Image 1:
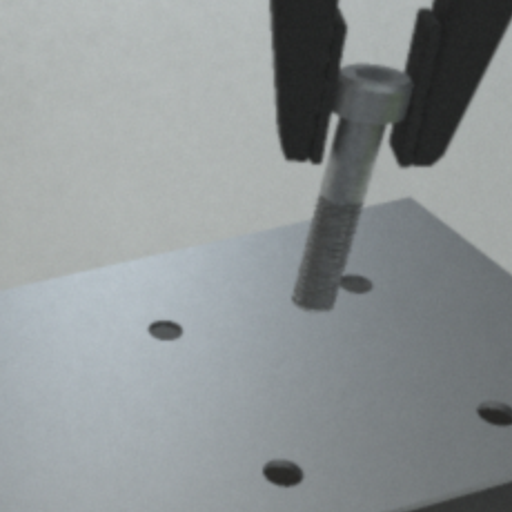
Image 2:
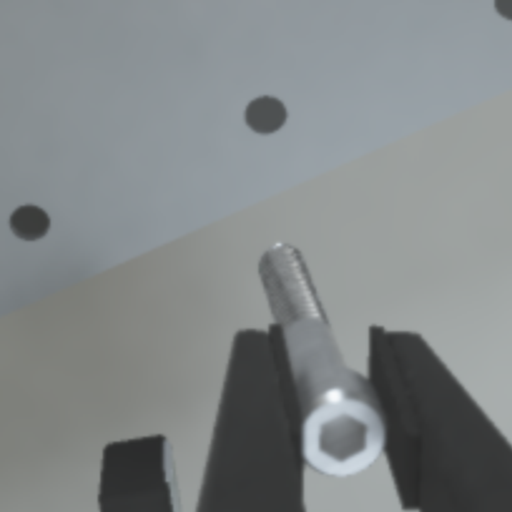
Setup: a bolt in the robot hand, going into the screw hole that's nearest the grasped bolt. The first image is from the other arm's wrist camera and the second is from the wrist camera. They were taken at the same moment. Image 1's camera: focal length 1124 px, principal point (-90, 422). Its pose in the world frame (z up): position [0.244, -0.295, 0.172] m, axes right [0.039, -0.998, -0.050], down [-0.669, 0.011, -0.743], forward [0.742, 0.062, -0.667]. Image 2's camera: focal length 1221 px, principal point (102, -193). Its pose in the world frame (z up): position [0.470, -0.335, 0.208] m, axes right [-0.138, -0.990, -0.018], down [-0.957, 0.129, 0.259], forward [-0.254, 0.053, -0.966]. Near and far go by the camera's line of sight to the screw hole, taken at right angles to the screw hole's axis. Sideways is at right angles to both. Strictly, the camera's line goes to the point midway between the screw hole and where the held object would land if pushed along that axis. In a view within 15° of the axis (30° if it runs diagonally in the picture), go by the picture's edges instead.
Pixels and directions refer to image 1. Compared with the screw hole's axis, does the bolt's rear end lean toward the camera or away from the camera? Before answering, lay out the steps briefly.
If it were straight, the bolt would be seen about 55° from end-on
It's seen about 62° from end-on
Its rear end leans 62 - 55 = 7° away from the camera, so its tip points toward the camera
Answer: Away
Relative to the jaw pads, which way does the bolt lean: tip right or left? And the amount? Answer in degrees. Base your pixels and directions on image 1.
Left, 4 degrees
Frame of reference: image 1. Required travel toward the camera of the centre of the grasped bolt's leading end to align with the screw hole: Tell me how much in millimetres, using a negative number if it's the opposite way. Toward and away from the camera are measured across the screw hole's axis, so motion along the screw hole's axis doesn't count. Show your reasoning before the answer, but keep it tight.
Image 1: tip at (312, 303), screw hole at (283, 472)
Image 2: tip at (281, 265), screw hole at (265, 115)
Let g be the gap along the axis, d the offset away from image 1's camera, and s the offset to the right in image 1
s ≈ -1.5 mm
In image 1 it looks 24.0 mm out along the axis: 0.73 g + 0.68 d = 24.0
In image 2 it looks 17.9 mm out along the axis: 0.5 g - 0.79 d + 0.37 s = 17.9
Solving: g = 34.4 mm, d = -1.6 mm
Answer: -1.6
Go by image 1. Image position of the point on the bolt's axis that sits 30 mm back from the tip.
(370, 92)
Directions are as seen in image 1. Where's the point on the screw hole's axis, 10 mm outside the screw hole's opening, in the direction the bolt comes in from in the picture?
(294, 426)
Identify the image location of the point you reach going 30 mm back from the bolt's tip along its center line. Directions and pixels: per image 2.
(337, 422)
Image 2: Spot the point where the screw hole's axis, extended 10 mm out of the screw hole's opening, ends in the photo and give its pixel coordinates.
(273, 150)
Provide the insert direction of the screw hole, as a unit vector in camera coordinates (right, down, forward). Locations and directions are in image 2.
[0.02, -0.26, 0.97]
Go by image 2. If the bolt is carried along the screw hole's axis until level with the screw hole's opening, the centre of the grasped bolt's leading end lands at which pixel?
(253, 123)
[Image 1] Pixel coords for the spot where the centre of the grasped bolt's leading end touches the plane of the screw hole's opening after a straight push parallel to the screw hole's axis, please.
(271, 478)
